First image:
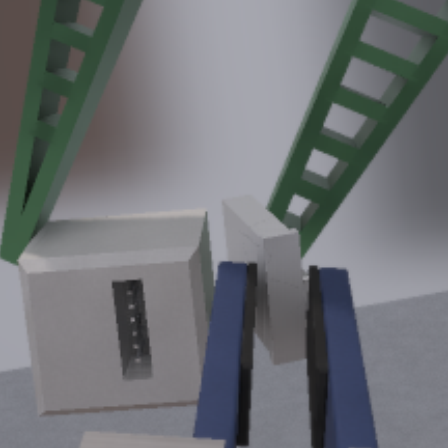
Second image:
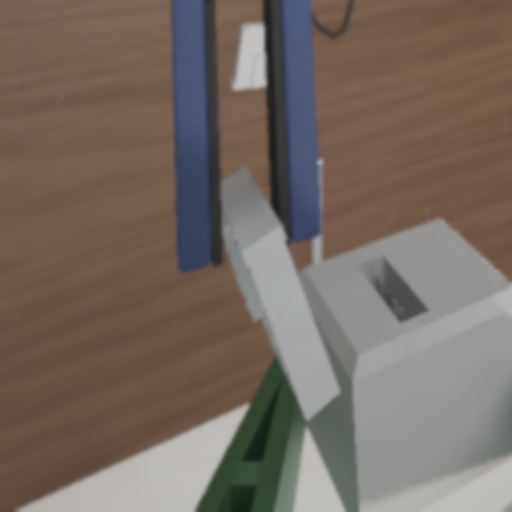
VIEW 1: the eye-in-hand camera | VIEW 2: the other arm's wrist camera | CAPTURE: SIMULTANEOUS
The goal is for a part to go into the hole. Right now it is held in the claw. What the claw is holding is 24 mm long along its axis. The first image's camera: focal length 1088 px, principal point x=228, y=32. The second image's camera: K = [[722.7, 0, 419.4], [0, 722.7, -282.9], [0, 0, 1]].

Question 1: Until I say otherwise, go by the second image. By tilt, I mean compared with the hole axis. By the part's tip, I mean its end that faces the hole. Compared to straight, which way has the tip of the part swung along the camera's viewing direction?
Away from the camera

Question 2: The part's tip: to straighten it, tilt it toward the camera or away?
Toward, by 6°.

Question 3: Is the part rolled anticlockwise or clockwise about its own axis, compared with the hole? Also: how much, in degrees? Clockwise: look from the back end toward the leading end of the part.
0 degrees

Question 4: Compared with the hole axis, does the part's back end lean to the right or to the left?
left

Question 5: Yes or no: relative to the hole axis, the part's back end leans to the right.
no

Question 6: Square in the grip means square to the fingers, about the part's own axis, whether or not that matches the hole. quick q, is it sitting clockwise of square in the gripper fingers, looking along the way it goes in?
no

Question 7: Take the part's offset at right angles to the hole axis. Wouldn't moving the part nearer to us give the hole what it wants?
No

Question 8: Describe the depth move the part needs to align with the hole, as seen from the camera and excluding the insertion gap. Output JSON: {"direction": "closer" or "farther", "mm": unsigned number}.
{"direction": "farther", "mm": 21}
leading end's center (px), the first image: x=240, y=248
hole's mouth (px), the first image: x=132, y=330
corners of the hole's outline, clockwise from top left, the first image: x=111, y=281, x=142, y=279, x=153, y=378, x=123, y=380
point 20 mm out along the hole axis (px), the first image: x=115, y=384
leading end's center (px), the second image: x=303, y=364
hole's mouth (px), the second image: x=391, y=286
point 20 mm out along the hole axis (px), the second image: x=383, y=162
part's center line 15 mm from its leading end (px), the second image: x=266, y=266
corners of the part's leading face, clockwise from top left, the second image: x=269, y=339, x=299, y=316, x=341, y=393, x=307, y=422
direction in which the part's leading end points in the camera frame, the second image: [0.34, 0.94, 0.01]
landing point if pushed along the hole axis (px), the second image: x=304, y=395
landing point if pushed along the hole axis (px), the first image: x=241, y=240
